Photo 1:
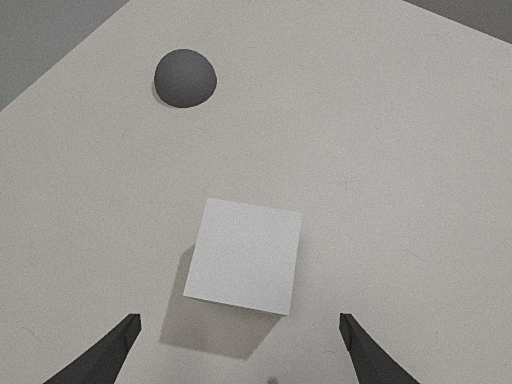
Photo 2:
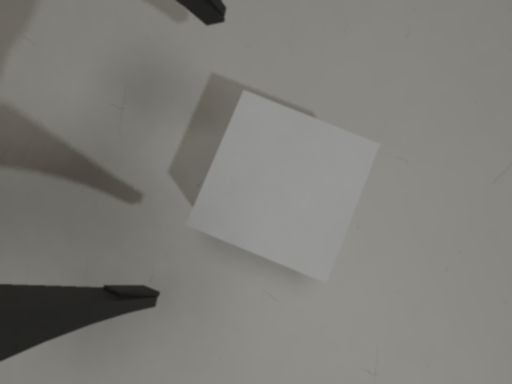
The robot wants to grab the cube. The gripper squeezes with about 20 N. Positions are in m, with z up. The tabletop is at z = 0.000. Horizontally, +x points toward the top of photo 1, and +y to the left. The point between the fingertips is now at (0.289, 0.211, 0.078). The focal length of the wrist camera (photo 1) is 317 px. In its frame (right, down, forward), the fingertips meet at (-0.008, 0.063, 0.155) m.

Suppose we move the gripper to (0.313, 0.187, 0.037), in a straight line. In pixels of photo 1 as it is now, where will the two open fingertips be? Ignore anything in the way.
(205, 281) and (358, 280)

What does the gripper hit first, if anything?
The cube

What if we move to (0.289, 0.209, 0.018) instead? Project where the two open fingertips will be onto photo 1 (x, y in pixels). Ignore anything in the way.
(175, 321) and (321, 321)

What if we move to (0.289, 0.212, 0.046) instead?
(157, 321) and (323, 320)

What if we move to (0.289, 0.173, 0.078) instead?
(218, 321) and (418, 320)

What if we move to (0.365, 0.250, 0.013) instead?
(134, 215) and (259, 214)

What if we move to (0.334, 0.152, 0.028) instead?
(260, 251) and (402, 250)

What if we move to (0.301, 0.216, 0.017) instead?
(167, 302) and (309, 302)

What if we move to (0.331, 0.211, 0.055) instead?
(163, 247) and (323, 246)
